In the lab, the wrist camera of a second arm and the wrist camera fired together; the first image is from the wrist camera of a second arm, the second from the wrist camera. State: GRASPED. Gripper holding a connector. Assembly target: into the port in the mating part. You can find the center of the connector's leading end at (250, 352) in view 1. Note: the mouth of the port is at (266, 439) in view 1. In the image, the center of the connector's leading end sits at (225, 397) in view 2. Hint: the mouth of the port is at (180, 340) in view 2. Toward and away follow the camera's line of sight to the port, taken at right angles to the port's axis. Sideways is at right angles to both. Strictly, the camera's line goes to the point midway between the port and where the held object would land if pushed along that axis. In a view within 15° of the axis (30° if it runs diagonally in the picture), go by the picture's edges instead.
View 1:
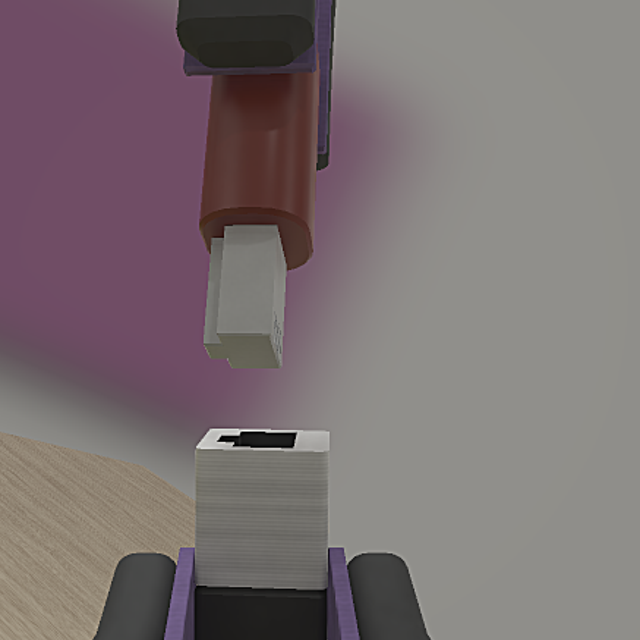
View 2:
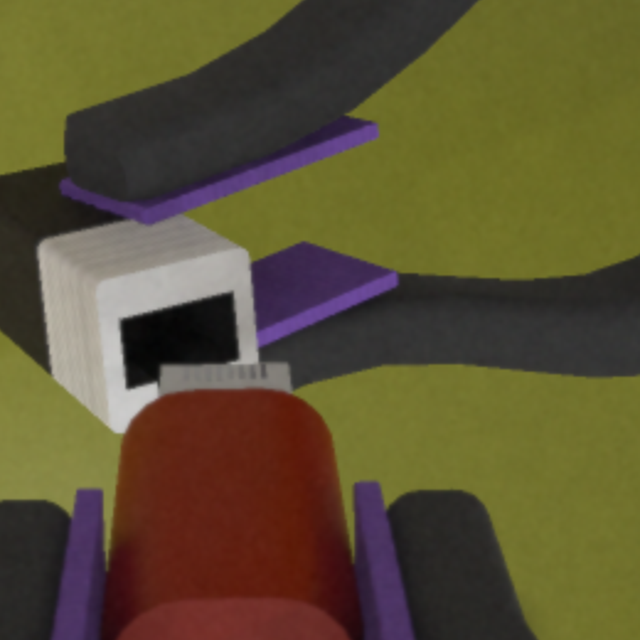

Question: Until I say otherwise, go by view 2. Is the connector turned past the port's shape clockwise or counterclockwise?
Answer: clockwise

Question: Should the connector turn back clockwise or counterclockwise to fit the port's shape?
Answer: counterclockwise

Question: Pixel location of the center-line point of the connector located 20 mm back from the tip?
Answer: (228, 492)

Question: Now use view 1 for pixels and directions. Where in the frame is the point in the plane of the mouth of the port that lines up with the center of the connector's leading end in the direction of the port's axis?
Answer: (249, 438)

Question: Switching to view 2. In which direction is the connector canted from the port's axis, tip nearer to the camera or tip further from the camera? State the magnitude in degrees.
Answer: 19° further

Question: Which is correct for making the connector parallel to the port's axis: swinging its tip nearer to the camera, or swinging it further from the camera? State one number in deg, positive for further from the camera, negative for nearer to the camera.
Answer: -19

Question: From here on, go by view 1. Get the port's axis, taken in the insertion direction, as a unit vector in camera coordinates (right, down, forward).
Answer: [-0.01, 1.00, 0.02]

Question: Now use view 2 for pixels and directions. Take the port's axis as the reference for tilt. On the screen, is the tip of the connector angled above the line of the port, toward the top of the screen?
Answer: Yes

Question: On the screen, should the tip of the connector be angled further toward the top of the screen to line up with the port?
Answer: No

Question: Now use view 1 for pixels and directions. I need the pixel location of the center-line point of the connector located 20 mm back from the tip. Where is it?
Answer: (258, 210)

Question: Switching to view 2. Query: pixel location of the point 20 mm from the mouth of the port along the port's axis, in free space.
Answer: (275, 407)

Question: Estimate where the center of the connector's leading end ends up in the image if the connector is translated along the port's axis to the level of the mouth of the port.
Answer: (177, 362)

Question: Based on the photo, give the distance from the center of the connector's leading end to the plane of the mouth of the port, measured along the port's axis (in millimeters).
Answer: 11

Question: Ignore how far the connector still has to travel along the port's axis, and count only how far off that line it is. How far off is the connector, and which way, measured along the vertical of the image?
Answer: 2 mm toward the bottom

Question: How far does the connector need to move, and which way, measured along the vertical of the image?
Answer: 2 mm toward the top

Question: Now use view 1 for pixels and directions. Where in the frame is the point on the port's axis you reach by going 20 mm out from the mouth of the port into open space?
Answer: (268, 277)
